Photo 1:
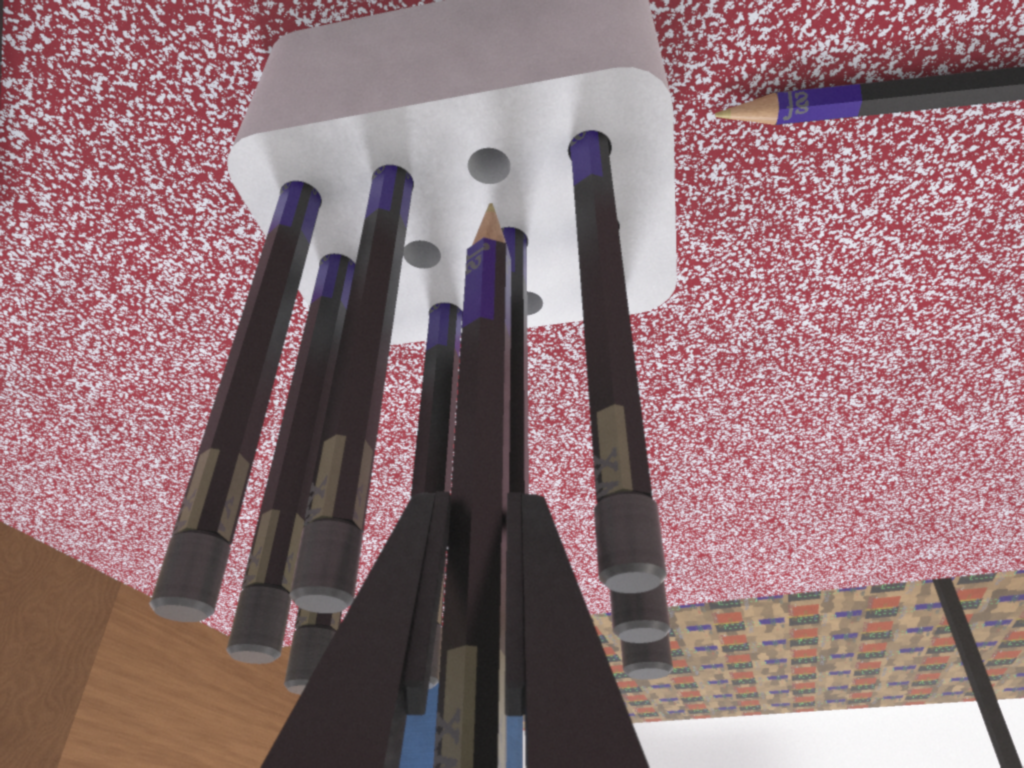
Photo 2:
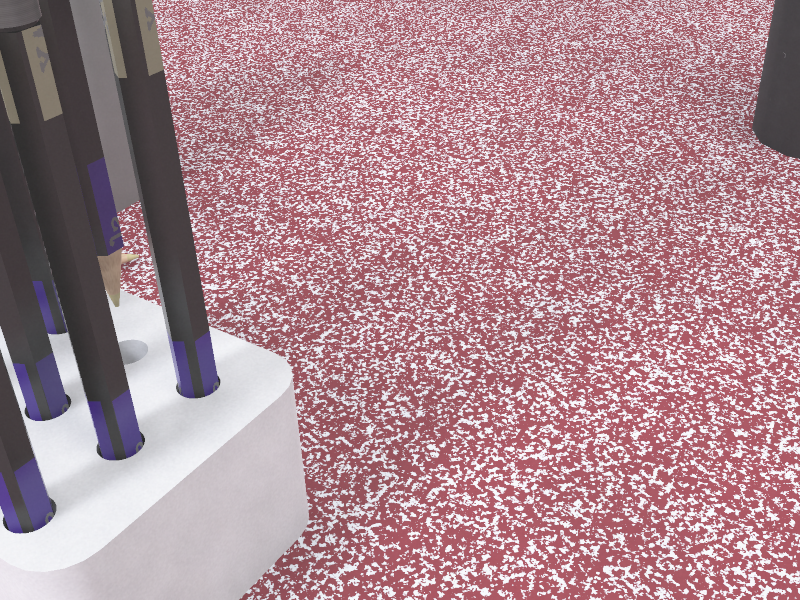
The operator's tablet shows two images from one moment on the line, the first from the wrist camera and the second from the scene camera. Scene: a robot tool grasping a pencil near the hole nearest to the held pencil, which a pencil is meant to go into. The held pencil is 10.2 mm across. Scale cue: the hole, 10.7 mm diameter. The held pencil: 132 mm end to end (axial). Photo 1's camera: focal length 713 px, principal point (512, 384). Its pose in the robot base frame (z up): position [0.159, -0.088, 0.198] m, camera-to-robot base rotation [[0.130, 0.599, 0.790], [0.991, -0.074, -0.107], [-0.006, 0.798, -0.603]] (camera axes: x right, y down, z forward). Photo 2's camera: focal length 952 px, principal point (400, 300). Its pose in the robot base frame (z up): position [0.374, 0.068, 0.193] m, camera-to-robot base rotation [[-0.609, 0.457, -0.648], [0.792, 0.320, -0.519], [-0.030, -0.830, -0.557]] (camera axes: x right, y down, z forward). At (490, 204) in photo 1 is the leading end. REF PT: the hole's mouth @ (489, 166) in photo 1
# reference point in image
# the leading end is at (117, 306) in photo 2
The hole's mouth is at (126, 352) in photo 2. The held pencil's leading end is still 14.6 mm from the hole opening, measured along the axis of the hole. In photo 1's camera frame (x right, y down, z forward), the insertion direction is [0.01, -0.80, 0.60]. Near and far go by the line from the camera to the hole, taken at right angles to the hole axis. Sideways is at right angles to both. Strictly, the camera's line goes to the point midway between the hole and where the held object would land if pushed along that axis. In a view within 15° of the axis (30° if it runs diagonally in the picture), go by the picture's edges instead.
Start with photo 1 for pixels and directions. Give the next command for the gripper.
Shift the pencil 0.8 mm left. Then guide it straight in.
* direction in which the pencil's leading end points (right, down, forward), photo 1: [0.01, -0.80, 0.60]
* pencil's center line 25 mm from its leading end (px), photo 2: (96, 216)
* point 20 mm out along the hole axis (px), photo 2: (111, 286)
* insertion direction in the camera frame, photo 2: [0.03, 0.83, 0.56]
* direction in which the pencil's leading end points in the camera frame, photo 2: [0.03, 0.83, 0.56]
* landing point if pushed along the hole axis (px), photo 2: (128, 353)
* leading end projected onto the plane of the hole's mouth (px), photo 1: (492, 166)

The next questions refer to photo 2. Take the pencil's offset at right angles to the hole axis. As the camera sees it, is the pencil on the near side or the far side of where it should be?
the near side
